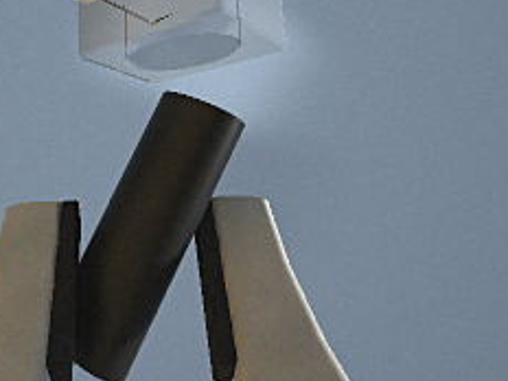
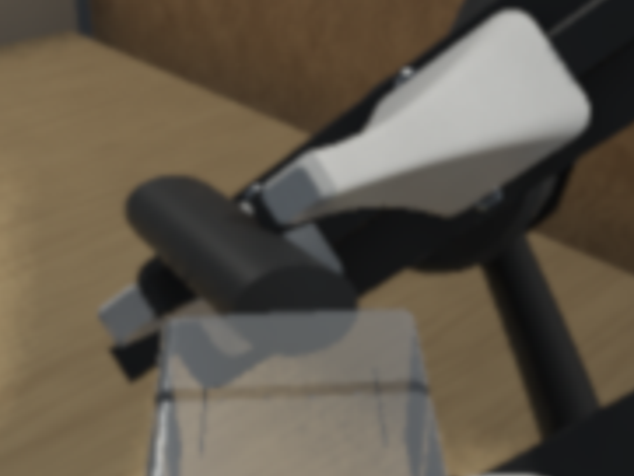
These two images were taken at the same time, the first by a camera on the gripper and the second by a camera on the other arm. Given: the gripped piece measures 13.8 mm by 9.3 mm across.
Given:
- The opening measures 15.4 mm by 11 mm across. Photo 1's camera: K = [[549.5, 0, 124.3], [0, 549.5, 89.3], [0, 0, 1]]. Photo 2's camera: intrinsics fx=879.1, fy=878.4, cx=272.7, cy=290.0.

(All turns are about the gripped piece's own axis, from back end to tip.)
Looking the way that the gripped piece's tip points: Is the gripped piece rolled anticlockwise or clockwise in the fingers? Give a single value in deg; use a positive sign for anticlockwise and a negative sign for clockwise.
-27
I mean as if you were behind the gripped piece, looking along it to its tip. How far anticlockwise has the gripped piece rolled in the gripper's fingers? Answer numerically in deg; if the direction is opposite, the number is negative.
-27
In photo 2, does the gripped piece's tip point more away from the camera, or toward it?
toward
